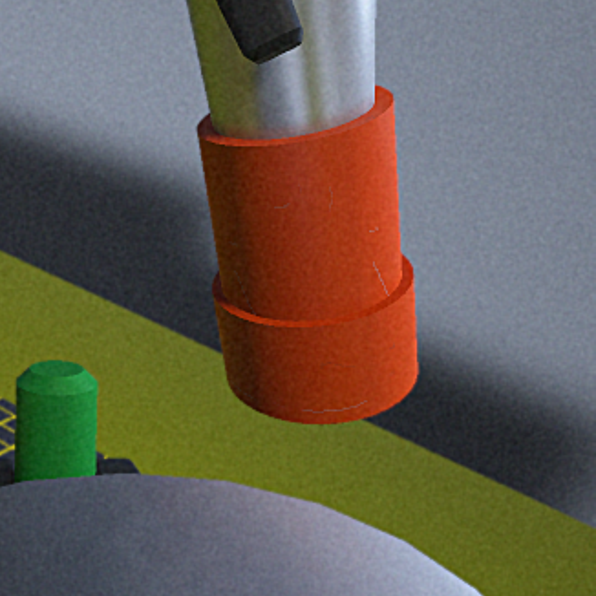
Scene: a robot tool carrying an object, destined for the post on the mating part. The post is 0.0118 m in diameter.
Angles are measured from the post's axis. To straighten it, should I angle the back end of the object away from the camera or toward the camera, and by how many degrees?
Away from the camera, 18 degrees

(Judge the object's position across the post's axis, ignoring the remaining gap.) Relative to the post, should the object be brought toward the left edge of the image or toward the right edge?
It should be brought toward the left edge.

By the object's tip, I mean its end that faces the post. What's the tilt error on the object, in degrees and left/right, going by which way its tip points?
11° right

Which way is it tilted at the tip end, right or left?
right

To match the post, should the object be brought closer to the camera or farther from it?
Farther
